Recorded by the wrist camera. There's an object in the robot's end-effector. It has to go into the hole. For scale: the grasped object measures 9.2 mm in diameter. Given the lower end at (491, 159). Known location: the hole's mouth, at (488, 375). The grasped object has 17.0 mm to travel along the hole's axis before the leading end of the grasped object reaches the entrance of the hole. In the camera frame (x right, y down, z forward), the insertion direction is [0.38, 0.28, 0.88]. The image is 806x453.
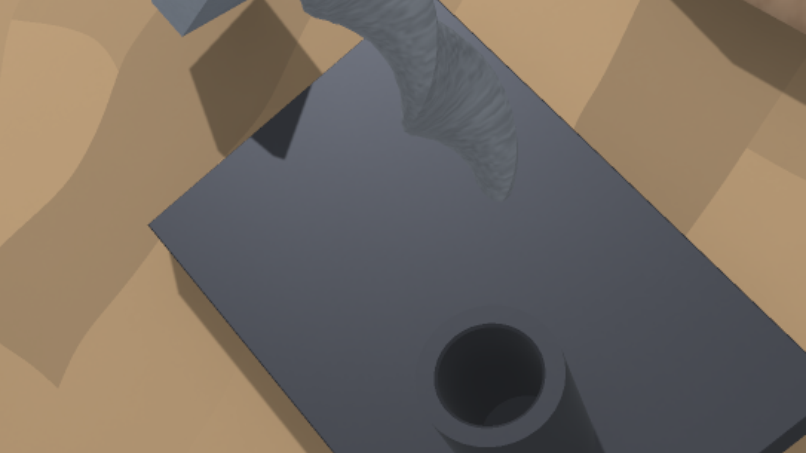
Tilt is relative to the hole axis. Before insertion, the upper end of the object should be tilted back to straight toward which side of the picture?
Right
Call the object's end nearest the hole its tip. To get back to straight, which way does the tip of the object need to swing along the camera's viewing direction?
Away from the camera
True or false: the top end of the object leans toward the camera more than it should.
False
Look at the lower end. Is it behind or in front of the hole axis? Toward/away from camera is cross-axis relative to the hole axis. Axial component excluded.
behind
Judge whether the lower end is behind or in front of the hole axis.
behind
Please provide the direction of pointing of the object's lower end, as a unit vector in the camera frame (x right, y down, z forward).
[0.49, 0.26, 0.83]
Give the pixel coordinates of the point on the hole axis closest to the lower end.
(459, 324)
